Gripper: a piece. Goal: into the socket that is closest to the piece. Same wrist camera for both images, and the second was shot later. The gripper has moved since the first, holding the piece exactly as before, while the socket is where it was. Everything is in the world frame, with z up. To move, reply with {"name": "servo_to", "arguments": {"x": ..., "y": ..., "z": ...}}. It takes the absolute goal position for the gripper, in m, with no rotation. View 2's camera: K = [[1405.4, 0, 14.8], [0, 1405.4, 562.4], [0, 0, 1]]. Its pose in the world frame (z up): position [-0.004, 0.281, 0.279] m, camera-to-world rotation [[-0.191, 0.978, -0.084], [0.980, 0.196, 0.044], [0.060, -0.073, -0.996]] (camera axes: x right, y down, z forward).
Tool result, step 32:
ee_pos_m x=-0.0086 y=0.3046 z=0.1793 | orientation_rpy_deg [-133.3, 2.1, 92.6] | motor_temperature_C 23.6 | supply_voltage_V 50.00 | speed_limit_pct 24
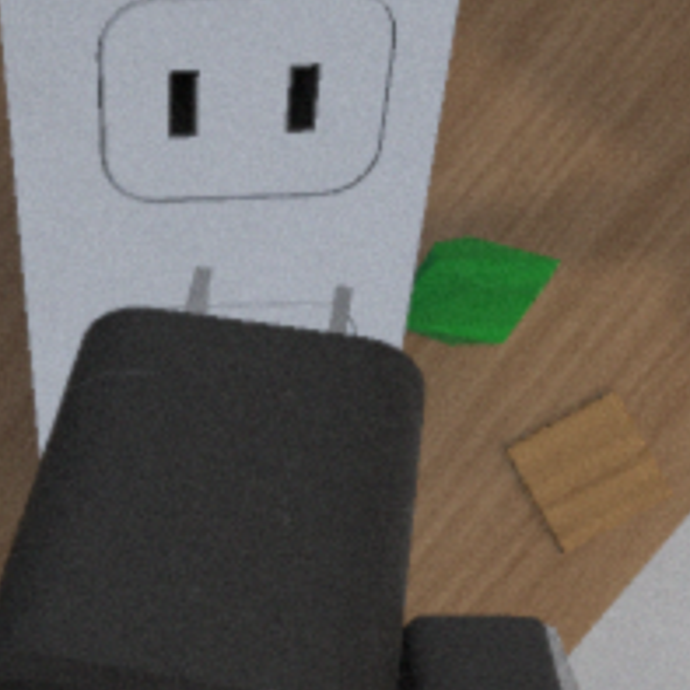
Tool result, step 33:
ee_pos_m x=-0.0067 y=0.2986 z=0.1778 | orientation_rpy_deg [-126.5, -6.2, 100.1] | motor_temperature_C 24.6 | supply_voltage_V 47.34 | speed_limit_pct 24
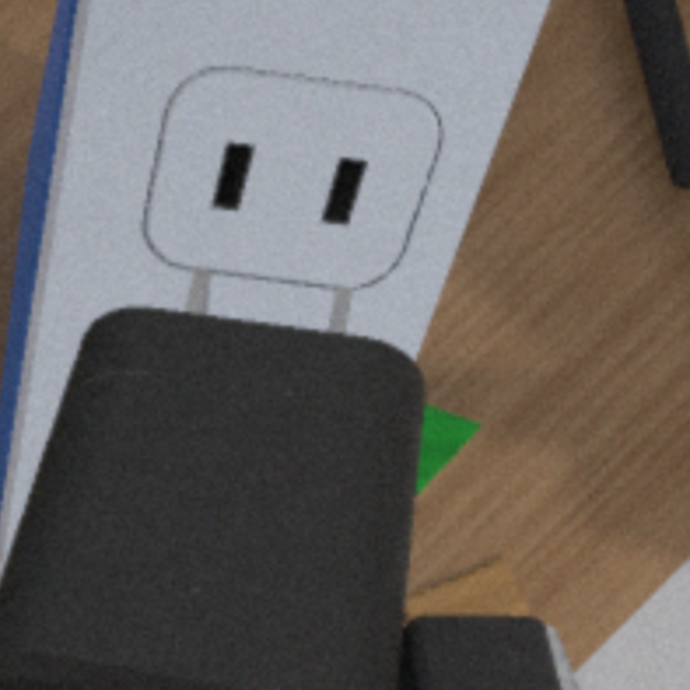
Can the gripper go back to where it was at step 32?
{"name": "servo_to", "arguments": {"x": -0.0086, "y": 0.3046, "z": 0.1793}}
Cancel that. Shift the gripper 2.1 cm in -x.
{"name": "servo_to", "arguments": {"x": -0.0277, "y": 0.2986, "z": 0.1778}}
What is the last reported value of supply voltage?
47.34 V
